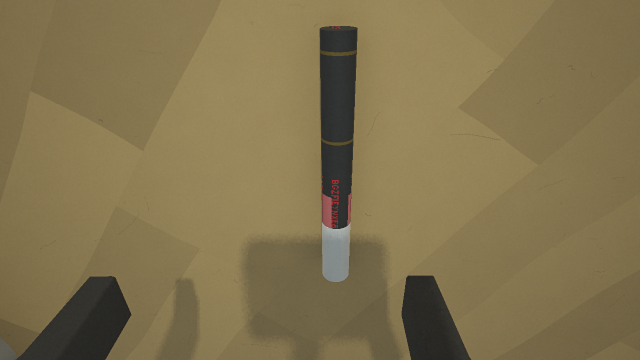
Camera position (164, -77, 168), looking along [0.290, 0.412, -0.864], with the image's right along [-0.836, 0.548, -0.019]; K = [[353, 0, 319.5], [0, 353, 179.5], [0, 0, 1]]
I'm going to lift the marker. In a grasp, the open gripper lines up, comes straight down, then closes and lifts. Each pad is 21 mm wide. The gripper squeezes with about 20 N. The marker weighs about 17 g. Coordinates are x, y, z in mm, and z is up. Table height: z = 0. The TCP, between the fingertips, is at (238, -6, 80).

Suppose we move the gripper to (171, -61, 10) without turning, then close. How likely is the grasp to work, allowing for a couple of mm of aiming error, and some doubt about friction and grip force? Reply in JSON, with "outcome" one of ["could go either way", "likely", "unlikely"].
{"outcome": "could go either way"}

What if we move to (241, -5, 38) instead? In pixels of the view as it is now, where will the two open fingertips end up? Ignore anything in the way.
(165, 229) and (381, 228)

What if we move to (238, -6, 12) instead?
(188, 194) and (379, 193)

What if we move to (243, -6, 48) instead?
(151, 244) and (378, 242)

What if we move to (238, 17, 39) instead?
(201, 257) and (408, 256)

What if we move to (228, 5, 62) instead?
(182, 268) and (429, 267)

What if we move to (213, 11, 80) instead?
(205, 299) and (487, 299)
